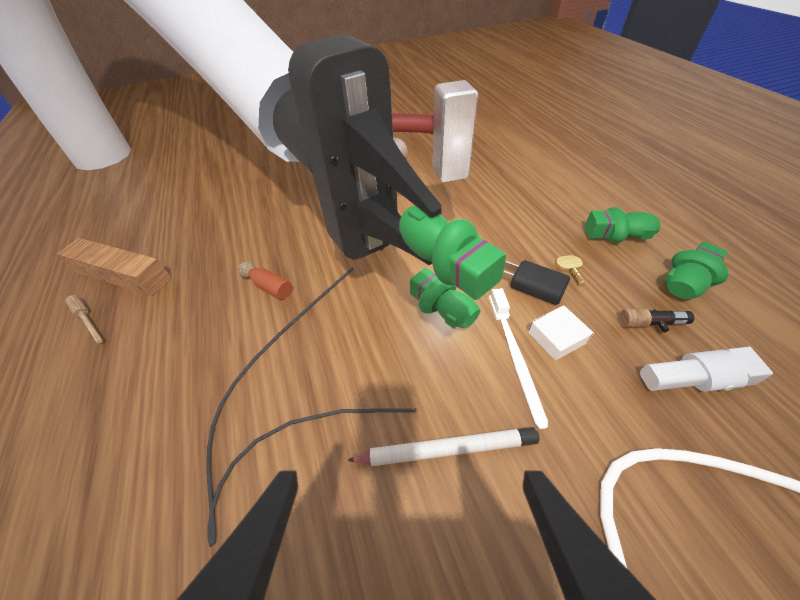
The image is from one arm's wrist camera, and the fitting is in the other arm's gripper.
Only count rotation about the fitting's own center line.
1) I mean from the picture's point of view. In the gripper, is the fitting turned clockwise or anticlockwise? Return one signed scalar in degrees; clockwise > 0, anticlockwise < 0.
-5.5
